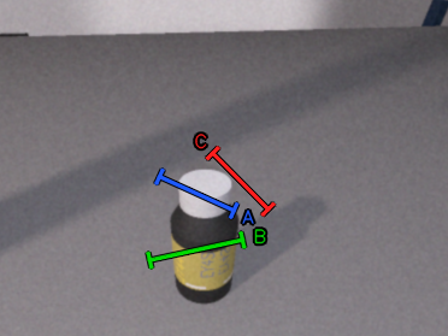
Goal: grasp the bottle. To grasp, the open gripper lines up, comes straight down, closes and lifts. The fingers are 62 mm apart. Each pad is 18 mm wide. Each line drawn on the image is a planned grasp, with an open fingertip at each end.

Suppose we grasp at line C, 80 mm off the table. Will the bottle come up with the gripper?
No
